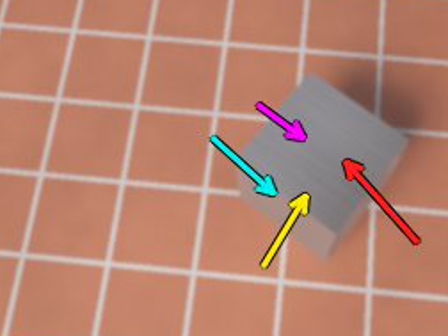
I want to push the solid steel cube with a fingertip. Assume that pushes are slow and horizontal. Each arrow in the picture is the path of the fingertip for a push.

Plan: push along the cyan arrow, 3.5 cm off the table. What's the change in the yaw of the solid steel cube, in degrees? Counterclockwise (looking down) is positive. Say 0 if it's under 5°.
36
